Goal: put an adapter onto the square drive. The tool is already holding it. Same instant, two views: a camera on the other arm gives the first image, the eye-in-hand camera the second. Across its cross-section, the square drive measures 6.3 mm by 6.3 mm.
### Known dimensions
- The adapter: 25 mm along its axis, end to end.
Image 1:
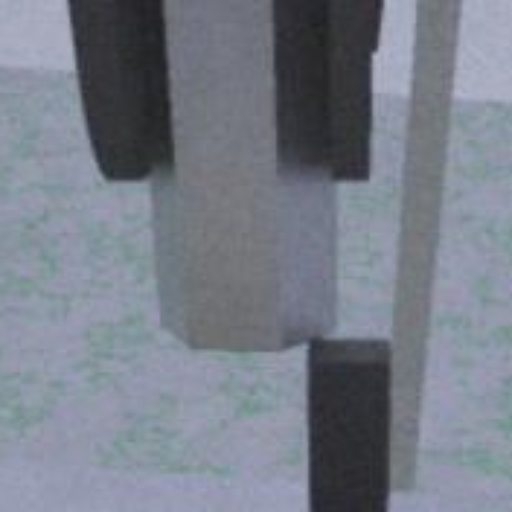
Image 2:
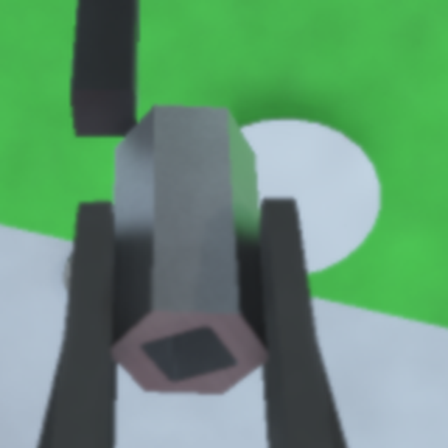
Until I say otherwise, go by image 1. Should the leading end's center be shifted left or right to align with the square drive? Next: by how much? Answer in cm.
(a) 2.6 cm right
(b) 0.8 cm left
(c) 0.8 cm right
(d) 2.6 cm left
c

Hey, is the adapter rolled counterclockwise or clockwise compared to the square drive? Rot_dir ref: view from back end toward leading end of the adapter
Counterclockwise

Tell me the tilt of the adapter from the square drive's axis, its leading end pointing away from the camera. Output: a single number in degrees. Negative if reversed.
0.0

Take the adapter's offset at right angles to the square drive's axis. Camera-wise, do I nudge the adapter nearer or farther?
nearer
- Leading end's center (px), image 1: (248, 331)
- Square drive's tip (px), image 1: (349, 350)
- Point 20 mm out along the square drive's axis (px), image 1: (349, 49)
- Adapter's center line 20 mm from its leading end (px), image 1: (236, 44)
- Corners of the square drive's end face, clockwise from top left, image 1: (308, 339), (389, 339), (392, 361), (306, 361)
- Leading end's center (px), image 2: (185, 148)
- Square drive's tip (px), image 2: (103, 113)
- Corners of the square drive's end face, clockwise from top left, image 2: (68, 90), (134, 89), (137, 136), (74, 137)
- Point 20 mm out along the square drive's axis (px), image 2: (95, 272)
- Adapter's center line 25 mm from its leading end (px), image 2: (189, 352)
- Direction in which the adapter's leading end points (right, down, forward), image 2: [-0.01, -0.75, 0.66]
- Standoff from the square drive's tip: 0.0 cm
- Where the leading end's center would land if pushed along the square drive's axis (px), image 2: (185, 147)
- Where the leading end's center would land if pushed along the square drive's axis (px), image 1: (248, 333)

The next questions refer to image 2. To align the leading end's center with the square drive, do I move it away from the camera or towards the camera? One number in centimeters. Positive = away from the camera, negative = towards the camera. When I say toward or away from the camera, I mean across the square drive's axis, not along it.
-0.4
